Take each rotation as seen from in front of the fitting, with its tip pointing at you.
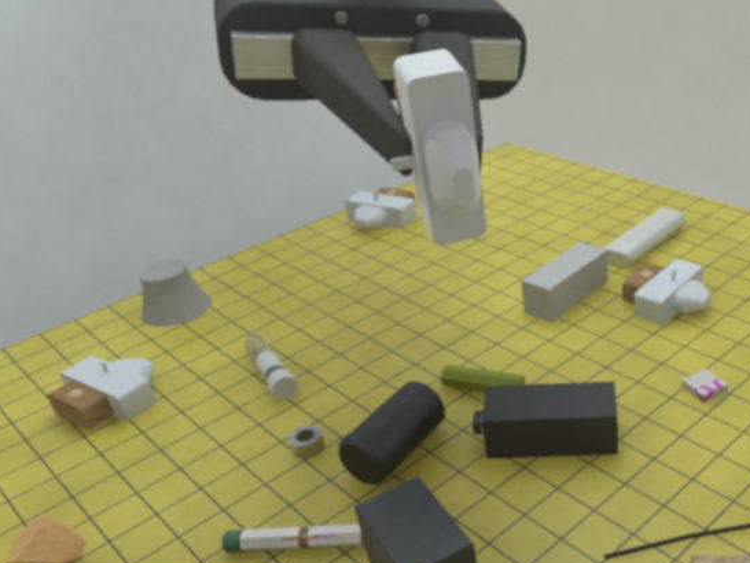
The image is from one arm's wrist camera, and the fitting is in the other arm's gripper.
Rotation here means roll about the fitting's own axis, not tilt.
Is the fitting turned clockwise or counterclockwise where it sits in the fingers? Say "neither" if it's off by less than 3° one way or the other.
Counterclockwise
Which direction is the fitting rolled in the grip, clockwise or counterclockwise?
Counterclockwise
